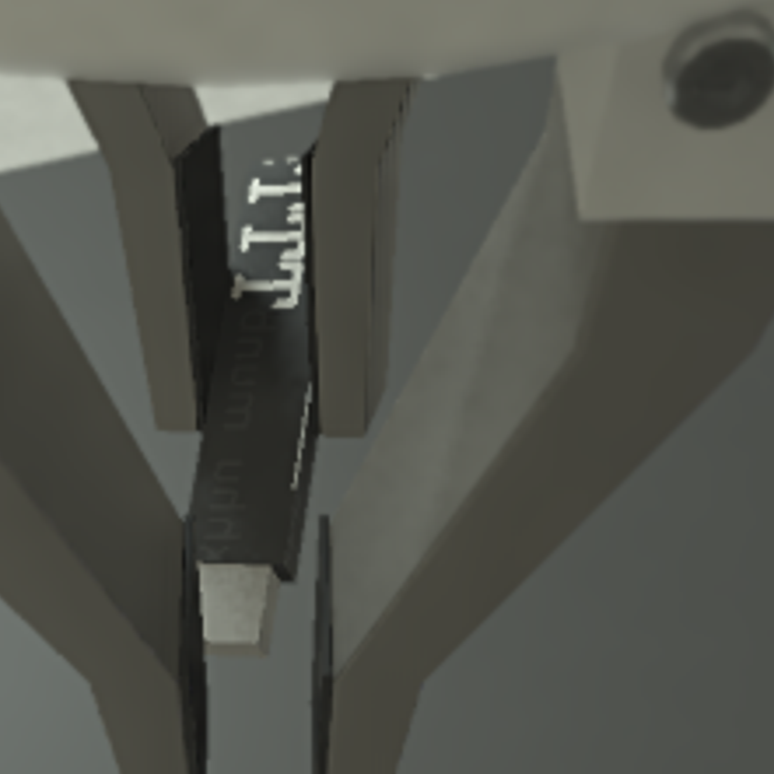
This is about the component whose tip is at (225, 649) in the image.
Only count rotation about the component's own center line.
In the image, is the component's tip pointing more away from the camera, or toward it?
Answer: toward
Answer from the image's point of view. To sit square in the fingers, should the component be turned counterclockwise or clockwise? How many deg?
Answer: 5° clockwise
